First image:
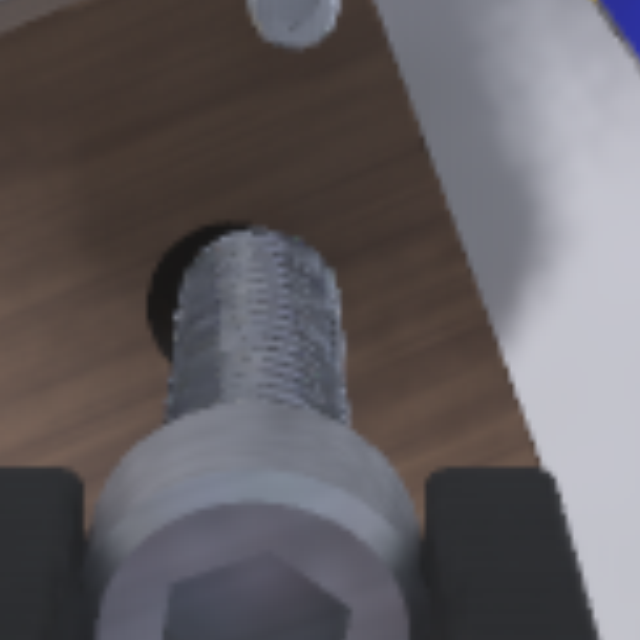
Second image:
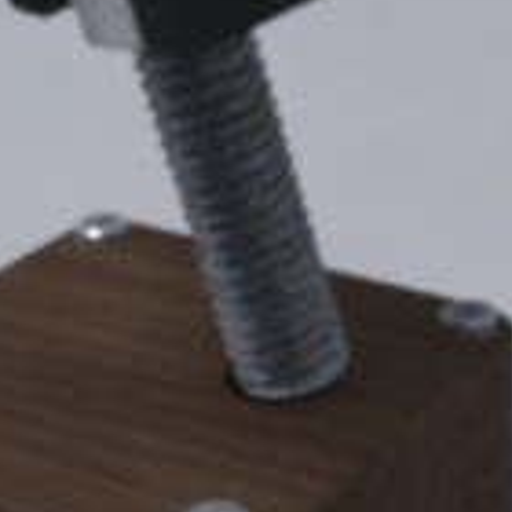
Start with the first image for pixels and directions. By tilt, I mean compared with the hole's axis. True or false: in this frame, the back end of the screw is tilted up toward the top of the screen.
False
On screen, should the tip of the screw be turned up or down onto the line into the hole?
down
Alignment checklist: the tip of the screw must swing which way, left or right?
left
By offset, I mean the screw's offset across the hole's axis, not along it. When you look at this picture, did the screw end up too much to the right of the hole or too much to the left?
right
